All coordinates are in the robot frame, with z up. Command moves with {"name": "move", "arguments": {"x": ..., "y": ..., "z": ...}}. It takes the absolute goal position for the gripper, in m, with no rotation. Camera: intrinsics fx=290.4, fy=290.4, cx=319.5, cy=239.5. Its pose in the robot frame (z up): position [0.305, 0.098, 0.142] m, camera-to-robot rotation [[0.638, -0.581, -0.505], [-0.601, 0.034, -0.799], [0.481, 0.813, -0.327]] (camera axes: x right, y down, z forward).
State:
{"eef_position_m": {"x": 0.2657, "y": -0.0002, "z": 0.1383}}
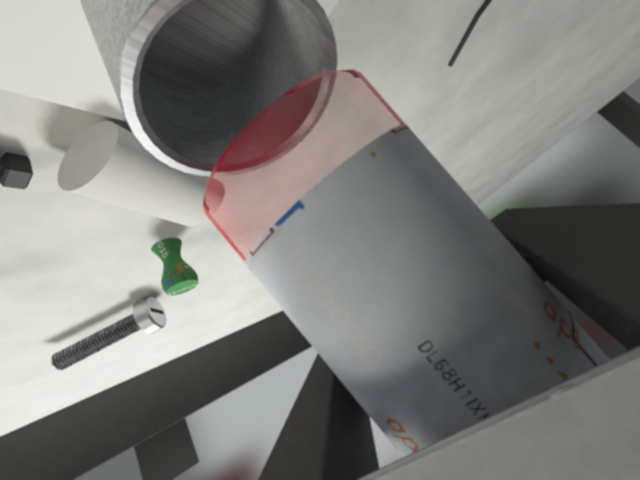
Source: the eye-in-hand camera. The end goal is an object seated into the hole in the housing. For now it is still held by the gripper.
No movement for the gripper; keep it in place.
{"name": "move", "arguments": {"x": 0.2657, "y": -0.0002, "z": 0.1383}}
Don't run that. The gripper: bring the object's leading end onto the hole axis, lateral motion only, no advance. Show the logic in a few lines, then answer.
Now at {"x": 0.2657, "y": -0.0002, "z": 0.1383}
Move by {"x": -0.0021, "y": 0.0012, "z": 0.0000}
x: 0.2657 - 0.0021 = 0.2636
y: -0.0002 + 0.0012 = 0.0010
z: 0.1383 + 0.0000 = 0.1383
Answer: {"name": "move", "arguments": {"x": 0.2636, "y": 0.0010, "z": 0.1383}}
